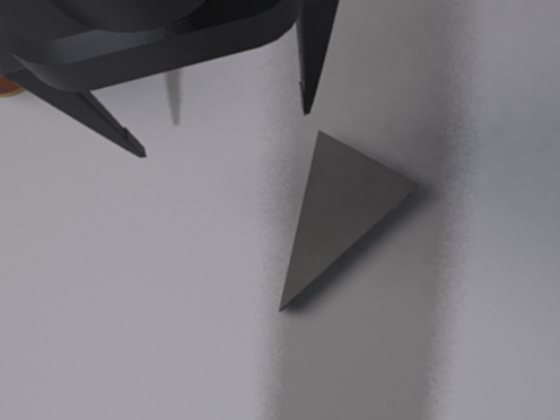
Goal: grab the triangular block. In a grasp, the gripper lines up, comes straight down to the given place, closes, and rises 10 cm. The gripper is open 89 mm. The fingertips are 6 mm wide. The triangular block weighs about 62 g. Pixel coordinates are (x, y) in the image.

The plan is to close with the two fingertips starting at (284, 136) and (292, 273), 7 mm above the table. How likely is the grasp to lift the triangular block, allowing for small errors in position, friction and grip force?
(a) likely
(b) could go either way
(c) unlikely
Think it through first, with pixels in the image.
Way in: a finger hits the triangular block at (287, 272).
Answer: c
